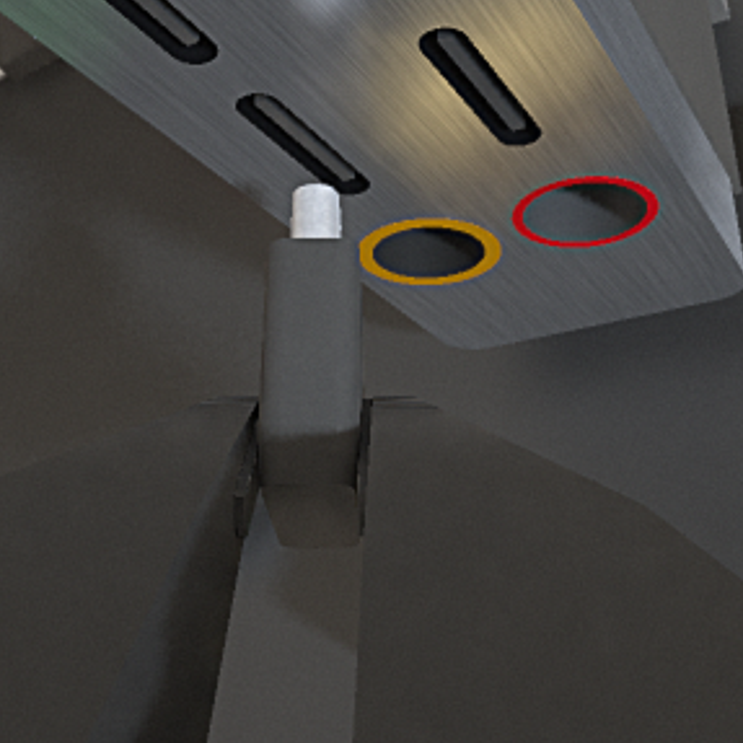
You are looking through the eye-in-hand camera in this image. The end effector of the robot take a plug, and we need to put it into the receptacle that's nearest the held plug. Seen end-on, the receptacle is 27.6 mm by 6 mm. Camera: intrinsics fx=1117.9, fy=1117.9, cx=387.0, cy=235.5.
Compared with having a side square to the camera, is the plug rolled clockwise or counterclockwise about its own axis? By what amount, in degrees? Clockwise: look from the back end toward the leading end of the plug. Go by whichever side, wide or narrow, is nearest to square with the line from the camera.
4 degrees counterclockwise

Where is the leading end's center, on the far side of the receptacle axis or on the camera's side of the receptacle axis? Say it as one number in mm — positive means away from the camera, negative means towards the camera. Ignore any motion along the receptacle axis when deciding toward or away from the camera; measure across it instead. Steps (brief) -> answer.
Leading end at (320, 237), receptacle at (306, 148)
Gap along the axis ≈ 13.1 mm
Pushed straight in, it lands at (322, 150)
Its miss has a component of 1.5 px away from the camera
Scale that way ≈ 4.07 px/mm
Offset = 1.5 / 4.07 = 0.4 mm
Final answer: 0.4

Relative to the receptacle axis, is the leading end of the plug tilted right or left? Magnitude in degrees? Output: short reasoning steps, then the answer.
Leading end at (320, 237)
30 mm back along its center line: (315, 469)
If it were straight, that would be at (314, 469)
The difference has a component of 0.6 px right
At about 8.77 px/mm, that's 0.6 / 8.77 = 0.1 mm
Its back end leans asin(0.1 / 30) = 0° that way
Final answer: 0 degrees

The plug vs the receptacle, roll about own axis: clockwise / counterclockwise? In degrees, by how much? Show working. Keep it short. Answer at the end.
Across its leading end, its midline runs from (299, 237) to (342, 237)
Matched to the receptacle, that would run from (302, 242) to (339, 232)
So it's rolled about 29° clockwise
Final answer: 29 degrees clockwise
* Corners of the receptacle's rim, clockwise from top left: (226, 102), (266, 88), (377, 187), (340, 198)
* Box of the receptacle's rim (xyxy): [226, 88, 377, 198]
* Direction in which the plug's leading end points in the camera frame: [-0.01, -0.88, 0.47]
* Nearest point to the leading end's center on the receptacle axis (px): (303, 235)
